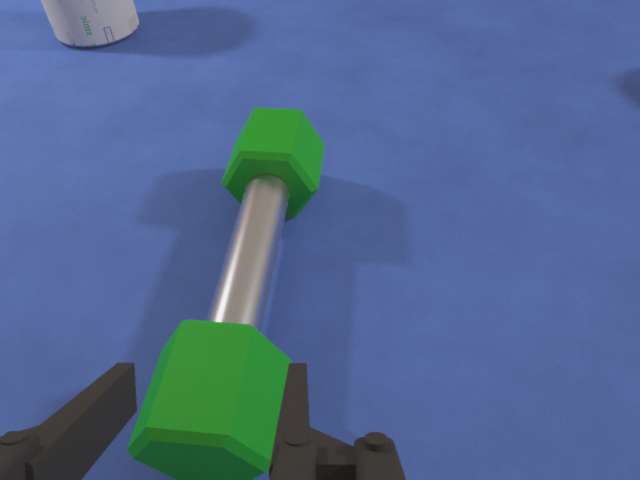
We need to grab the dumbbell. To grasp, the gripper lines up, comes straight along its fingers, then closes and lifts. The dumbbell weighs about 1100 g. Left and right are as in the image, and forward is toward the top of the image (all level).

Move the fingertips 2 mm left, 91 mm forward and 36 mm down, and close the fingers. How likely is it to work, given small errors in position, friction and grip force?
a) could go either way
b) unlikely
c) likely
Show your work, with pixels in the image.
Open fingertips: (202, 239) and (297, 239)
Their height above the table: 37 mm
Way in: clear.
The fingers overlap it by 6 mm from their tips.
They meet a corner or a slope.
That's too steep for friction to hold.
Answer: b

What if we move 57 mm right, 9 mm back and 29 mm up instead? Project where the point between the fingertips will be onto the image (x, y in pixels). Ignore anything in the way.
(430, 365)

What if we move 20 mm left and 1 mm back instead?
(140, 390)

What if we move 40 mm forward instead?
(229, 277)
